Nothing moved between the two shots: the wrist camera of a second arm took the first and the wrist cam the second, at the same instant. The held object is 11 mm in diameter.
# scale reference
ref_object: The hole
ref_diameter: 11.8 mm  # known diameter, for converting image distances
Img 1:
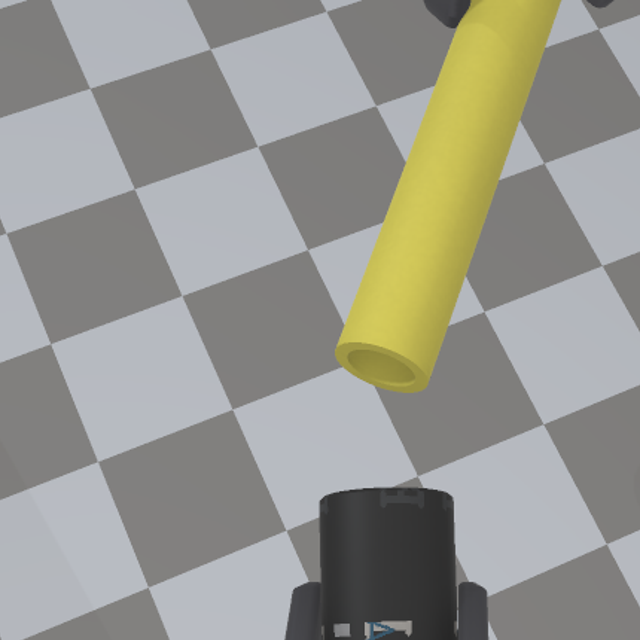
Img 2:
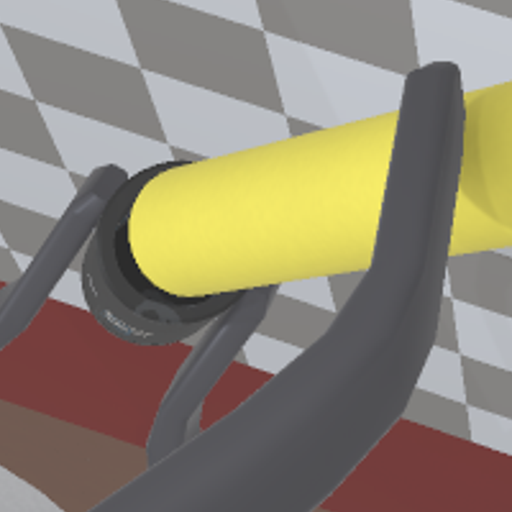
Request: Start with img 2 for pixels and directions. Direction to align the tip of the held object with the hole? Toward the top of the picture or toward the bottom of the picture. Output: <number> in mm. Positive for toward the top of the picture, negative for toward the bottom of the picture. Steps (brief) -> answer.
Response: Leading end at (190, 230), hole at (181, 241)
Gap along the axis ≈ 14.4 mm
Pushed straight in, it lands at (175, 250)
Its miss has a component of 9.2 px toward the bottom of the picture
Scale that way ≈ 11.04 px/mm
Offset = 9.2 / 11.04 = 0.8 mm
Answer: 0.8
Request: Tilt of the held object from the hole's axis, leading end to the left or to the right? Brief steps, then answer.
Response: Leading end at (190, 230)
30 mm back along its center line: (384, 190)
If it were straight, that would be at (230, 179)
The difference has a component of 158.0 px to the right
At about 14.04 px/mm, that's 158.0 / 14.04 = 11.3 mm
Its back end leans asin(11.3 / 30) = 22° that way, so its leading end points to the left
Answer: left
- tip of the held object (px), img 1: (381, 368)
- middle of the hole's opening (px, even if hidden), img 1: (386, 497)
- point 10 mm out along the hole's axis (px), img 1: (383, 409)
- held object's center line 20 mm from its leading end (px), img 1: (435, 219)
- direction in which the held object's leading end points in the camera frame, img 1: [-0.30, 0.91, -0.29]
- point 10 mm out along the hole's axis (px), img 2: (192, 227)
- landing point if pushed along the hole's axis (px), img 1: (385, 496)
